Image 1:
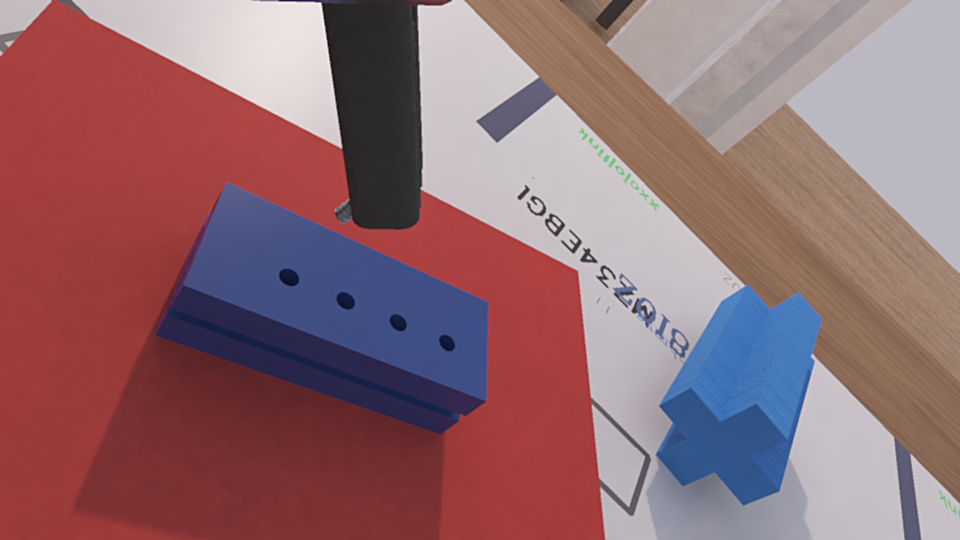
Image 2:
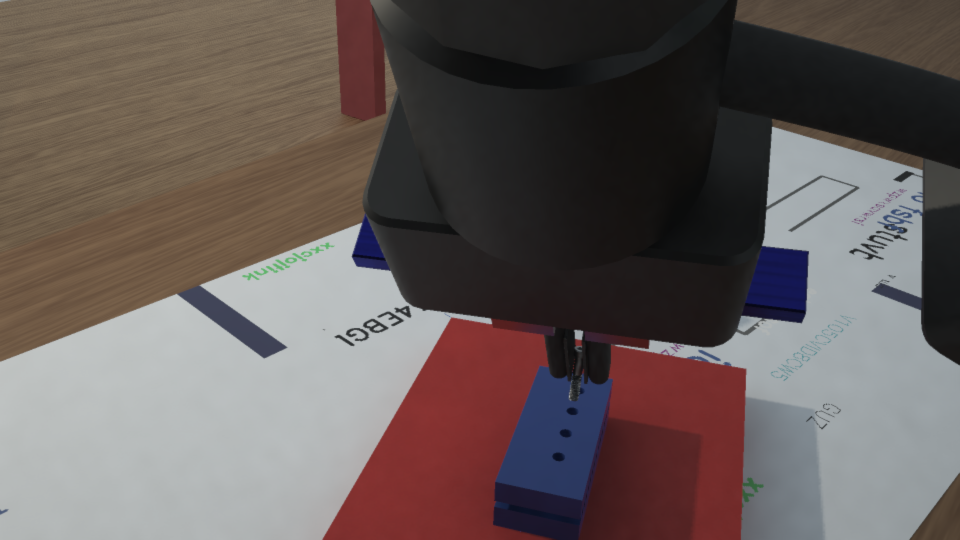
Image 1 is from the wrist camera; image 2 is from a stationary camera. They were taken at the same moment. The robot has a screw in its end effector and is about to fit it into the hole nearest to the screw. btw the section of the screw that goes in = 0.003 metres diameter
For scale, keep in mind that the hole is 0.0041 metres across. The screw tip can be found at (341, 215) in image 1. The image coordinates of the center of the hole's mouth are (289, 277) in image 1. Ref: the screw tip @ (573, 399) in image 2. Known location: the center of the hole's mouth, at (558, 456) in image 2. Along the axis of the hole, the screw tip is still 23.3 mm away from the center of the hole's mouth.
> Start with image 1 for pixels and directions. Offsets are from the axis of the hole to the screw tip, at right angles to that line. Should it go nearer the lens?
No
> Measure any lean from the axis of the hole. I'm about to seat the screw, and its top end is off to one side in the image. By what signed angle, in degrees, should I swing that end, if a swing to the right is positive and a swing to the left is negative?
-12°
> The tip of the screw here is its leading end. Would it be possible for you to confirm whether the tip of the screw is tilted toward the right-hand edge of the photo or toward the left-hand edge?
It is tilted toward the left-hand edge.
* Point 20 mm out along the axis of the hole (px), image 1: (334, 215)
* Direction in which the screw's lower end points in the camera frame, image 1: [-0.72, 0.42, 0.54]
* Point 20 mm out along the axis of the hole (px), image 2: (563, 406)
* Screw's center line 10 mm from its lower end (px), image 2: (578, 369)
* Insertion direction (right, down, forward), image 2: [-0.03, 0.87, 0.49]
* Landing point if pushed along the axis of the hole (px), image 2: (567, 458)
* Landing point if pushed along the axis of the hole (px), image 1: (286, 288)
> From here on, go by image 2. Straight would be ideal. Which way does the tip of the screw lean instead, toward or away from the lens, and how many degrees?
Toward the lens, 11°
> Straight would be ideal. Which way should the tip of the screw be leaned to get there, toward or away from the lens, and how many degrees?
Away from the lens, 11°
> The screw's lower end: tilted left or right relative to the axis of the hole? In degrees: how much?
3° left
